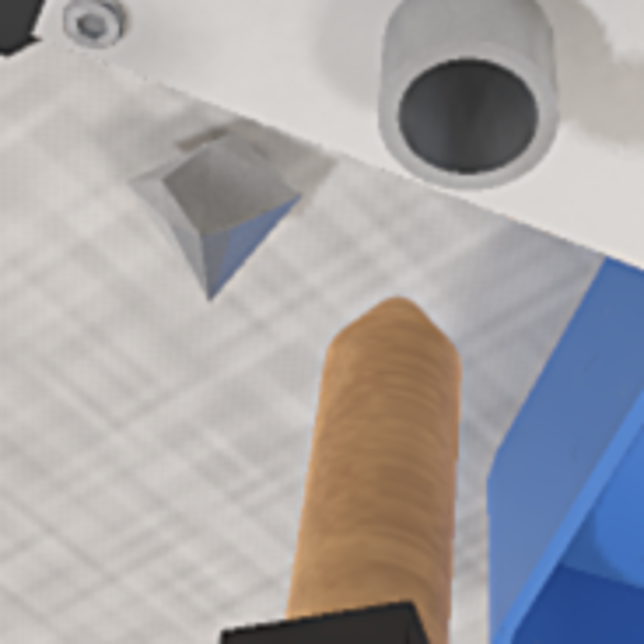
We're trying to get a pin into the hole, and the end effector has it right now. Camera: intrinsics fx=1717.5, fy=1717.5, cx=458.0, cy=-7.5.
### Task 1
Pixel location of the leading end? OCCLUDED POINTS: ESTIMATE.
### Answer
(397, 316)
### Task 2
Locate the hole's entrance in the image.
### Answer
(468, 117)
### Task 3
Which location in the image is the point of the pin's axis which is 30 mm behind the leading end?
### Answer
(372, 570)
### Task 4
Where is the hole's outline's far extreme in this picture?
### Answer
(465, 174)
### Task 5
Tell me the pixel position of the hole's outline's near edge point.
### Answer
(470, 58)
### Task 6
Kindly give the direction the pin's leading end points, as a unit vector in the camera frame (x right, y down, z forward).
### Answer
[0.03, -0.46, 0.89]
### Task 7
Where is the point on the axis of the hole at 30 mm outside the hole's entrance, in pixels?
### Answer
(466, 310)
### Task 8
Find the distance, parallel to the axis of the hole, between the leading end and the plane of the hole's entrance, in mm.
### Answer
28.3 mm
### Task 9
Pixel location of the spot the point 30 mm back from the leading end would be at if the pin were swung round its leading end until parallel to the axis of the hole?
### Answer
(381, 584)
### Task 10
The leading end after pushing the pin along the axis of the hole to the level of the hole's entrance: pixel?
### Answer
(408, 134)
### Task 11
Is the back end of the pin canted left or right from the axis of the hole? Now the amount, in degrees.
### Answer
left, 1 degree
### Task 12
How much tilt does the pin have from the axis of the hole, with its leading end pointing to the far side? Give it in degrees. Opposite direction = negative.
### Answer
+3
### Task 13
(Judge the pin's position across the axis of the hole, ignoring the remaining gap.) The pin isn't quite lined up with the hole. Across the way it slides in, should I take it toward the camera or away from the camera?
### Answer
toward
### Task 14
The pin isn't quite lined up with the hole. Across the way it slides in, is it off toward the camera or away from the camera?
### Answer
away
